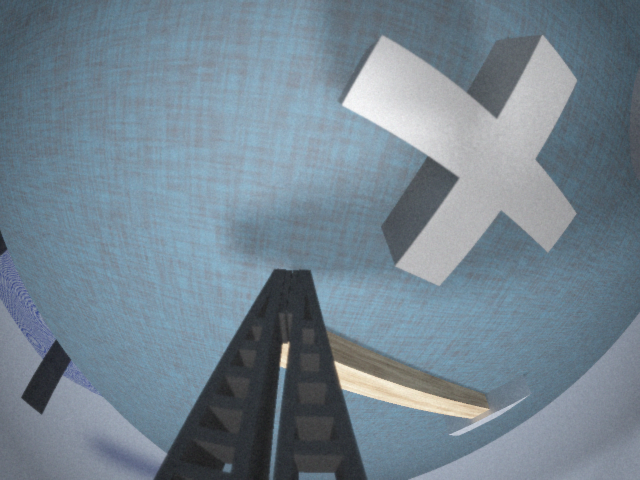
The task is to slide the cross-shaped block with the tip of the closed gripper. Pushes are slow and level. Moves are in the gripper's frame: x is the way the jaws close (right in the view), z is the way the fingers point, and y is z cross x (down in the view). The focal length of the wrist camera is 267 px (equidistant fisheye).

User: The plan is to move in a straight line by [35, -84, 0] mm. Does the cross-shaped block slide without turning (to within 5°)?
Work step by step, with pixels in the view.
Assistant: The push goes from [293, 285] to [413, 50].
In the view, it goes mostly up.
The center of mass is at [479, 155]. Projected to the push's height, it's at [486, 159].
The push's line passes left of the center of mass.
Pushing up, left of the center of mass, turns it clockwise.
Answer: No.

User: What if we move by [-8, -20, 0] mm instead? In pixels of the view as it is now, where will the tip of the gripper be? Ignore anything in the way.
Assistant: [267, 240]

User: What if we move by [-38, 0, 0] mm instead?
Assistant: [203, 280]
